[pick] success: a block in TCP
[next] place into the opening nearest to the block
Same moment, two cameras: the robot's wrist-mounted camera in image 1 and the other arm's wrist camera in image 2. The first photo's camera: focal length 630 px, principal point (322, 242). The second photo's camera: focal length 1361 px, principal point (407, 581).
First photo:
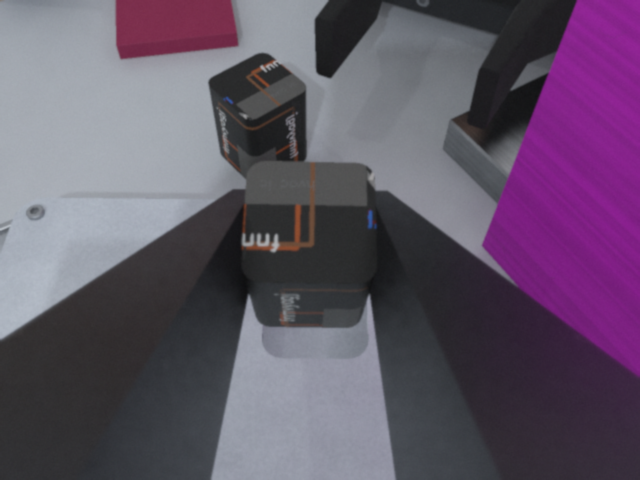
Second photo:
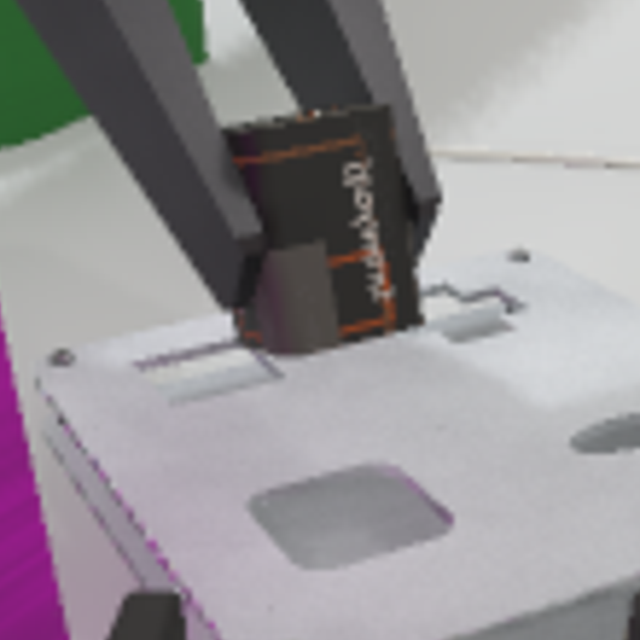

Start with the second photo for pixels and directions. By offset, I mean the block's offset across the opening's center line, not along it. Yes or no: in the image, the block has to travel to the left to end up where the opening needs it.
No
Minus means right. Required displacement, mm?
-1.0 mm
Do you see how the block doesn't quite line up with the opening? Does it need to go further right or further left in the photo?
It needs to go further right.
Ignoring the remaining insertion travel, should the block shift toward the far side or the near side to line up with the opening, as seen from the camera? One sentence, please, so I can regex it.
It should shift toward the near side.
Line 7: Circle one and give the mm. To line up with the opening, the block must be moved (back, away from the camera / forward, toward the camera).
Forward, toward the camera, 5.5 mm
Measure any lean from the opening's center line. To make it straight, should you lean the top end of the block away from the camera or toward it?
toward
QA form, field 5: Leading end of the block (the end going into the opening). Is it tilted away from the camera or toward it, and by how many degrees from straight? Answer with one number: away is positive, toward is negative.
-11.9°
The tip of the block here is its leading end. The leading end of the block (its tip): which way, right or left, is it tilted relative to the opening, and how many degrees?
Right, 5.8°
